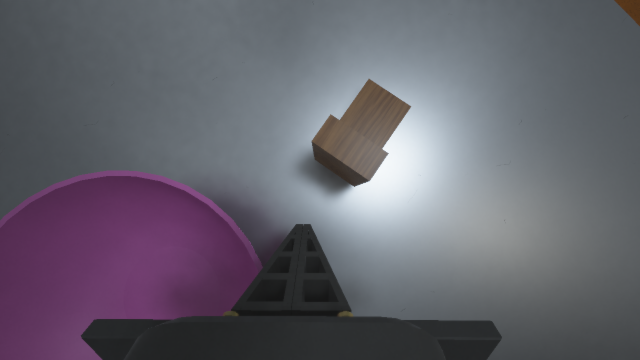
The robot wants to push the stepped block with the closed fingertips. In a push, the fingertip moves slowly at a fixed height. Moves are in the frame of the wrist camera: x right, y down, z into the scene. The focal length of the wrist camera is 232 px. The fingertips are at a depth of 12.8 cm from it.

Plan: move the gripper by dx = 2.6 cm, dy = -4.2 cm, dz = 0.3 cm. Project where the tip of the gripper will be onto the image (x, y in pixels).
(349, 153)

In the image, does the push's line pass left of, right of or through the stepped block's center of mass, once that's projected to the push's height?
Through it

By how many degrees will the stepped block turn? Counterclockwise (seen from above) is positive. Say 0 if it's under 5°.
0

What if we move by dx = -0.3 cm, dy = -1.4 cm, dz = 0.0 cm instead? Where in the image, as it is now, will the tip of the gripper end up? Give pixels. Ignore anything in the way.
(298, 204)

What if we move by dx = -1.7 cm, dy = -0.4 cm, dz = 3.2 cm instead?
(281, 214)
